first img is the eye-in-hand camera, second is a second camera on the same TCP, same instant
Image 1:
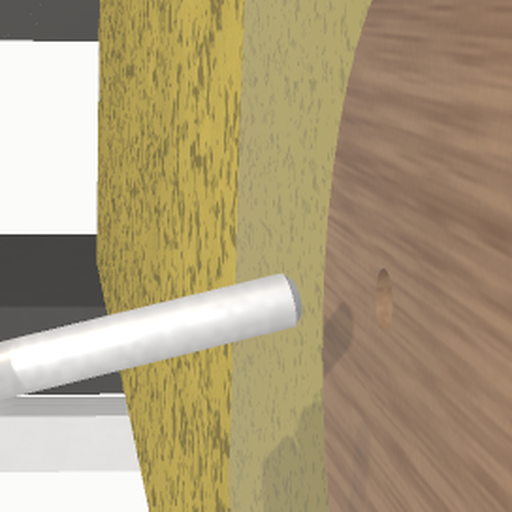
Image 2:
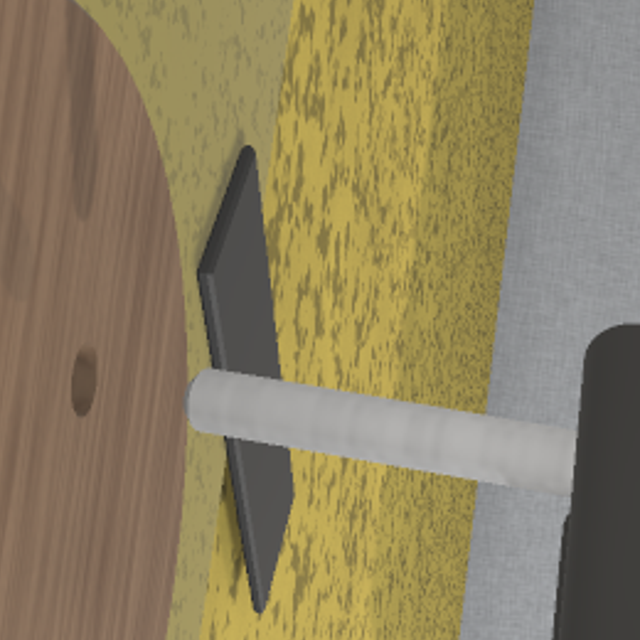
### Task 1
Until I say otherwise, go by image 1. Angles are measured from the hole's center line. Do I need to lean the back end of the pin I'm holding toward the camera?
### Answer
No.

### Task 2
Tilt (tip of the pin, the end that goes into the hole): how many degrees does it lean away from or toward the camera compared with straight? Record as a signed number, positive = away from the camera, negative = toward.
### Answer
2°

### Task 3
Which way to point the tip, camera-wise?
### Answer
Toward the camera.

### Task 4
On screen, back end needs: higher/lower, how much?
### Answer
Higher, 13°
